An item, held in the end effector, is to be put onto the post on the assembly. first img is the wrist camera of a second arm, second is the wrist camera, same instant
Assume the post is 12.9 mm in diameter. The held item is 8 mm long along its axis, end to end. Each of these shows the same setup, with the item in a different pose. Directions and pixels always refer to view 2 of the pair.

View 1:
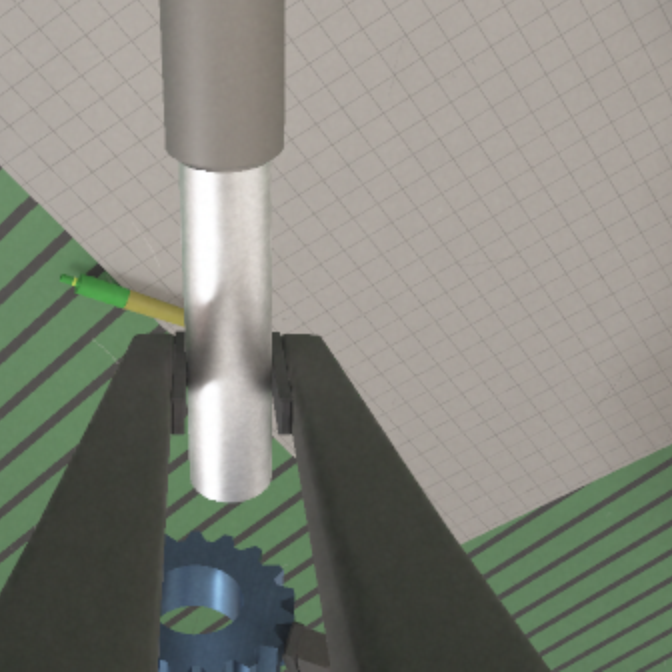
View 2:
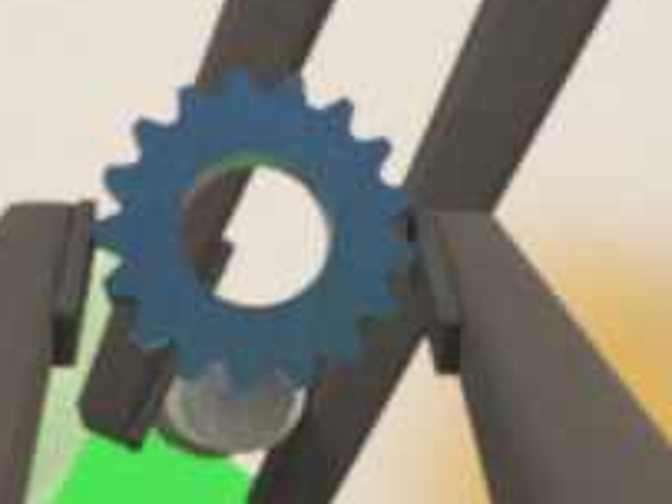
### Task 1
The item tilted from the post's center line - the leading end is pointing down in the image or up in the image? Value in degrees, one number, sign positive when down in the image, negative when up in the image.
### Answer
2
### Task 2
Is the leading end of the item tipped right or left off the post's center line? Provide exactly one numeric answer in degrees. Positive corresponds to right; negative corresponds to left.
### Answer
2
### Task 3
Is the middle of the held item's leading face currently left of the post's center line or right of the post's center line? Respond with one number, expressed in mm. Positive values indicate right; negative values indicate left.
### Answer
0
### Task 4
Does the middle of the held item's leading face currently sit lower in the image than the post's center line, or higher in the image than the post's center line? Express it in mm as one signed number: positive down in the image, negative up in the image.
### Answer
-14
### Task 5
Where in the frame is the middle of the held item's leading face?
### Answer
(253, 239)
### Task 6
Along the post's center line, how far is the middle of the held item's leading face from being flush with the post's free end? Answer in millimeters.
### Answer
12 mm

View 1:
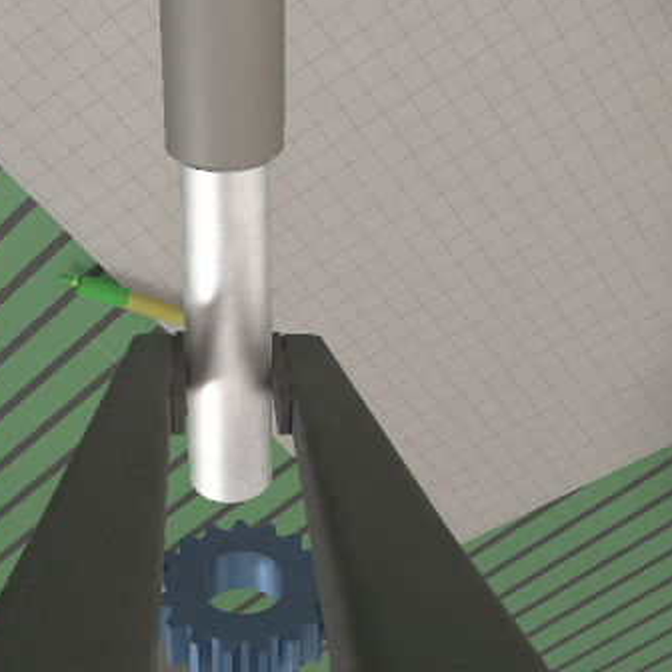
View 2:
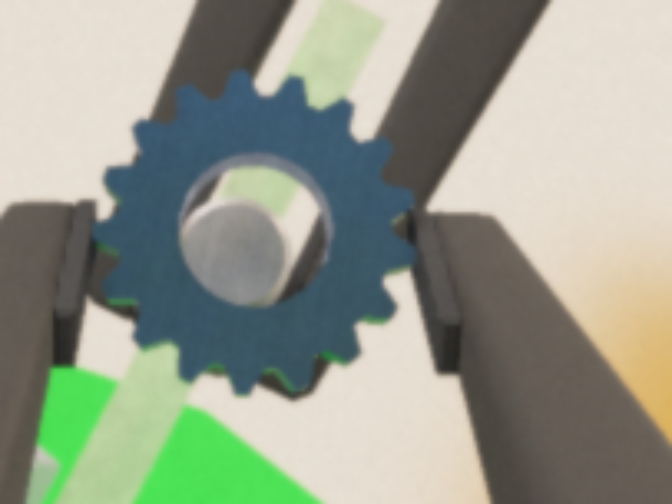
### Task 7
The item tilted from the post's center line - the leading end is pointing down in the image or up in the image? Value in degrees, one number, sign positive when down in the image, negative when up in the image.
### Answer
0
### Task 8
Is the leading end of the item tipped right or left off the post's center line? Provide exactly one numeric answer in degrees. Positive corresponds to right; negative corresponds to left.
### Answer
0
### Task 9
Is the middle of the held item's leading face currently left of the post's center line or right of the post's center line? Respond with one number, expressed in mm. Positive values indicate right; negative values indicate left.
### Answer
1
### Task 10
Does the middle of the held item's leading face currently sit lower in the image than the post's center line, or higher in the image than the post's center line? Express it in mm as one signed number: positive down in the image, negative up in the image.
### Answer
1
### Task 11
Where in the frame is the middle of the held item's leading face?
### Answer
(253, 239)
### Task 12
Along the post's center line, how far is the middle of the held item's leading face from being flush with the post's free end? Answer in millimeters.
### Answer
21 mm
